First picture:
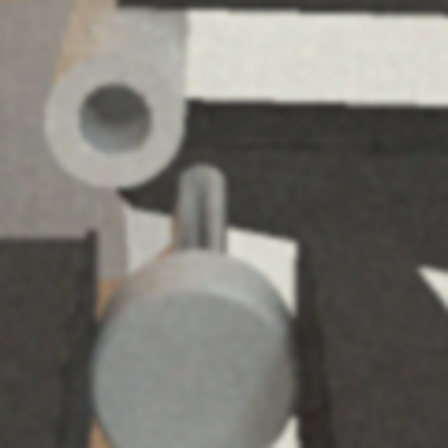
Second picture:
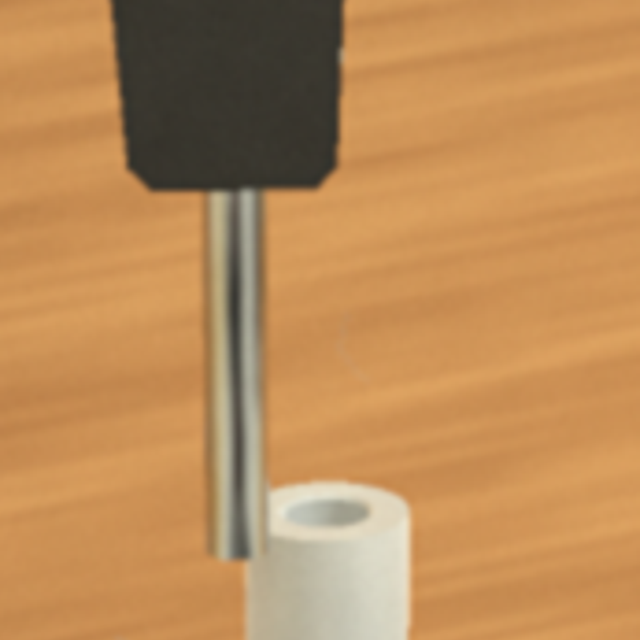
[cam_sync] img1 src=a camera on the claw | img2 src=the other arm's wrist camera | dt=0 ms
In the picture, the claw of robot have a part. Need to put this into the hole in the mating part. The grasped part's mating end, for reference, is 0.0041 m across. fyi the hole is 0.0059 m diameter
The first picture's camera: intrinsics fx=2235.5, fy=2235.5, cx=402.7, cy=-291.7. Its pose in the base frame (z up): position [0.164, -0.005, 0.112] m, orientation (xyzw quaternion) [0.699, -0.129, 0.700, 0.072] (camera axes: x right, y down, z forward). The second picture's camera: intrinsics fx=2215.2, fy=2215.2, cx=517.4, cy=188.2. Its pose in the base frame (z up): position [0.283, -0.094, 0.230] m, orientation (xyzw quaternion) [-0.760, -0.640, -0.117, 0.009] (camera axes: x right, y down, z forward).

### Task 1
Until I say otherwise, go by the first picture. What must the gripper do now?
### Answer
Move the part 7.5 mm to the left and 5.1 mm nearer to the camera. Then guide it straight in.
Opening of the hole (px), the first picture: x=114, y=120
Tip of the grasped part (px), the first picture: x=201, y=190
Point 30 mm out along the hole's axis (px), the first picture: x=91, y=254
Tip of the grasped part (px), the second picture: x=237, y=548
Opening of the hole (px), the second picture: x=326, y=510
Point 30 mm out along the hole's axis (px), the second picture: x=327, y=74
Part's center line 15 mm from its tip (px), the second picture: x=235, y=324
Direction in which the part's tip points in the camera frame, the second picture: [-0.02, 0.98, 0.21]
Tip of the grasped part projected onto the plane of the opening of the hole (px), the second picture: x=237, y=550
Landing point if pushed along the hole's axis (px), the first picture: x=201, y=190
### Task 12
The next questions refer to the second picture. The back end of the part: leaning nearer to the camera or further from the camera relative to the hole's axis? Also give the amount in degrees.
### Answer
0 deg
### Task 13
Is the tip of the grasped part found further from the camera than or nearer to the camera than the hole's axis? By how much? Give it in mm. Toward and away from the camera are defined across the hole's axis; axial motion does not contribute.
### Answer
7.0 mm nearer
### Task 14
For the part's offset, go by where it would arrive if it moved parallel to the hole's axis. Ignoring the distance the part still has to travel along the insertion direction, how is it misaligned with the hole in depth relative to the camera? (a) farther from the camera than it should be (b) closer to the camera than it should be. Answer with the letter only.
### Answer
b
